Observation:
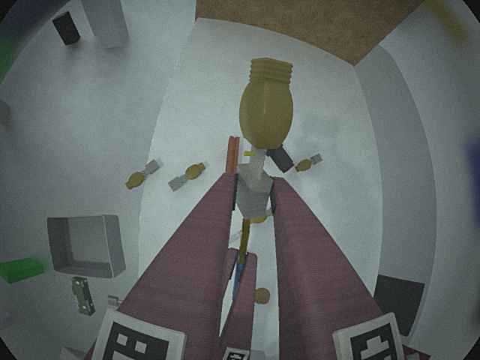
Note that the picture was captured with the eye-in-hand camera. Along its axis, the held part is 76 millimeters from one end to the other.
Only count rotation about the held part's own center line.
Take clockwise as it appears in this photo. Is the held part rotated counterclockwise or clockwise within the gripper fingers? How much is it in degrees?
Counterclockwise, 22.4°
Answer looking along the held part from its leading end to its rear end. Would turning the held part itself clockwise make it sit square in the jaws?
No
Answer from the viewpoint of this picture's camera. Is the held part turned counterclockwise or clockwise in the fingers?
Counterclockwise
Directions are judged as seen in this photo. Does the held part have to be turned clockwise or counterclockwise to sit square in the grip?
Clockwise
